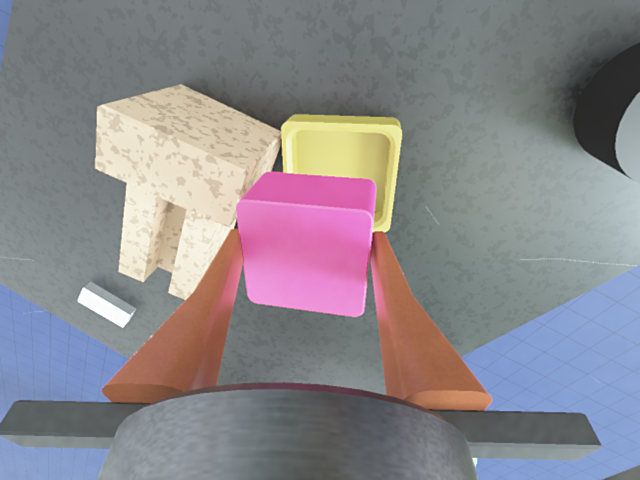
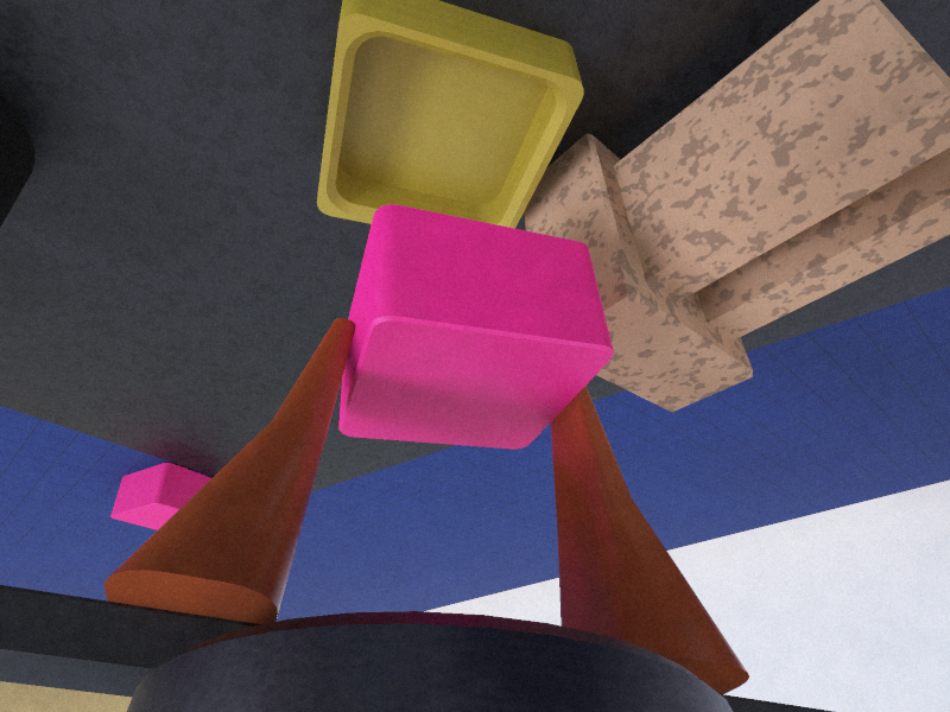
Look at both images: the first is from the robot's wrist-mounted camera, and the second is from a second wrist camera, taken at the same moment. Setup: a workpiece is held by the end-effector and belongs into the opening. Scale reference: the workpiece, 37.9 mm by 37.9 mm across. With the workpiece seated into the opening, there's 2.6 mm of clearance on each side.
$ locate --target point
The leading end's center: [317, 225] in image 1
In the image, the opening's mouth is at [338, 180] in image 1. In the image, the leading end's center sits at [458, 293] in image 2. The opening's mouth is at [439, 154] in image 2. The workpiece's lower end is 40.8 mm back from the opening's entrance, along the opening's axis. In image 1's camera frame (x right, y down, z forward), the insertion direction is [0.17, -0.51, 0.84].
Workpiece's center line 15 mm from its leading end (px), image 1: [308, 249]
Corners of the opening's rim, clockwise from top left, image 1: [289, 130], [392, 134], [382, 225], [293, 219]
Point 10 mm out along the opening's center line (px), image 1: [335, 189]
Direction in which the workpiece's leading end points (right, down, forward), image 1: [0.18, -0.51, 0.84]
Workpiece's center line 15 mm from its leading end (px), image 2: [463, 360]
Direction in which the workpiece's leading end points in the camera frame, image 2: [-0.07, -0.84, 0.54]
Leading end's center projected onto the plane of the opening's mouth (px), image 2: [452, 155]
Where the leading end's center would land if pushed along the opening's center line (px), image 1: [331, 181]
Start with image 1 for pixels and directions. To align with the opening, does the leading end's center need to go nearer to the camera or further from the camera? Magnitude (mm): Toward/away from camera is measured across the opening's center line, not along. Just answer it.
Nearer, 1 mm
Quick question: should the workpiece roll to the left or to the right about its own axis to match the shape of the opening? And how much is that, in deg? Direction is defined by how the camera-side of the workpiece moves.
0 degrees
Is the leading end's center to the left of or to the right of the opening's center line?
Left
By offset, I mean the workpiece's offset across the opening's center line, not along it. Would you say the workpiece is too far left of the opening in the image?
Yes
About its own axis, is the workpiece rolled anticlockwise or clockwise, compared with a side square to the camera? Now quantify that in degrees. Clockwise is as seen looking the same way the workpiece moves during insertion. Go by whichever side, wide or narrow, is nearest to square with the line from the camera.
Anticlockwise, 17 degrees
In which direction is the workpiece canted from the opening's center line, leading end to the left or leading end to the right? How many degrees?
Right, 1 degree
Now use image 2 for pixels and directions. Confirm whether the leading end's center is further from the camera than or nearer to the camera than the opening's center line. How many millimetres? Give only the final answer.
0 mm
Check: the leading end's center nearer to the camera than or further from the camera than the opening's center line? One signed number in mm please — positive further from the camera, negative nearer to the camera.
0
